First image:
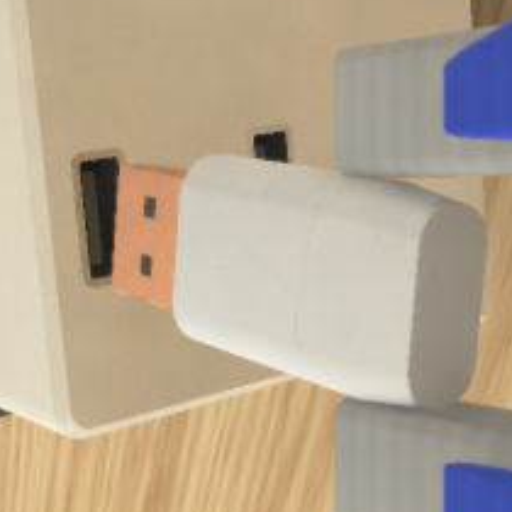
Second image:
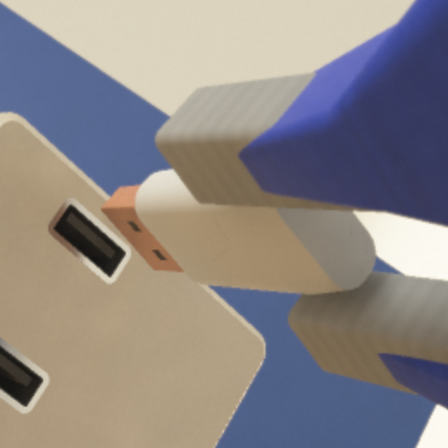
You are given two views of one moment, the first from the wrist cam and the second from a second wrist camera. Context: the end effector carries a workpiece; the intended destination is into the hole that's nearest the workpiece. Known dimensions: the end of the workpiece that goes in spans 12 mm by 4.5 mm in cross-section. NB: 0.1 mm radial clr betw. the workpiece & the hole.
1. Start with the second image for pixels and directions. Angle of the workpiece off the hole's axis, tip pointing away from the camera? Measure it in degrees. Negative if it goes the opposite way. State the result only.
+4
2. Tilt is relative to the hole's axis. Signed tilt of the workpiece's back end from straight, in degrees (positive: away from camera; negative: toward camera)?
-4°
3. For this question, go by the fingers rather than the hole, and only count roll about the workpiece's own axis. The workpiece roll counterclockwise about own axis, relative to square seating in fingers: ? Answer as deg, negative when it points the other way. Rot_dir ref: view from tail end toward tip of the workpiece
0
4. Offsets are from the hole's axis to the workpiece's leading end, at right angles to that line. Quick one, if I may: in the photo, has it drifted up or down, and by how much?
Up, 2.2 mm
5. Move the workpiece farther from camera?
No
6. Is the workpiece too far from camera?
Yes
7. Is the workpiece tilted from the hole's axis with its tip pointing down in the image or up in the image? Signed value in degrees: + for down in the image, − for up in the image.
+2
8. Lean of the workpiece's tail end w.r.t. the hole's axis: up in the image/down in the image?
up
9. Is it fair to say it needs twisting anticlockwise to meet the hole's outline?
Yes
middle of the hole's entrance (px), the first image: [104, 217]
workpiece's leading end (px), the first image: [134, 227]
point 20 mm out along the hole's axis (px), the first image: [219, 230]
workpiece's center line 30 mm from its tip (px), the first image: [353, 283]
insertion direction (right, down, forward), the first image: [-0.53, -0.04, 0.84]
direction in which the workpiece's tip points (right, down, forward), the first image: [-0.55, -0.12, 0.83]
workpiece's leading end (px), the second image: [136, 228]
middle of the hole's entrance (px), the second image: [90, 241]
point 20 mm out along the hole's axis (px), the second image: [167, 248]
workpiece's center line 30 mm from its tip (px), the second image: [269, 227]
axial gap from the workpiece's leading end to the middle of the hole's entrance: 10.0 mm
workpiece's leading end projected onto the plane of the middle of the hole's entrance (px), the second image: [100, 226]
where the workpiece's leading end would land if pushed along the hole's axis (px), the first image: [81, 220]
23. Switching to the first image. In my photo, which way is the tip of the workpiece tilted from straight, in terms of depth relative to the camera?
Toward the camera
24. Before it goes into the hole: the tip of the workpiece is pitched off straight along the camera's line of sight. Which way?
Toward the lens
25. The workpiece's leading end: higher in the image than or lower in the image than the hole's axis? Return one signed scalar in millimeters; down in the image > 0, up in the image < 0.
+0.6
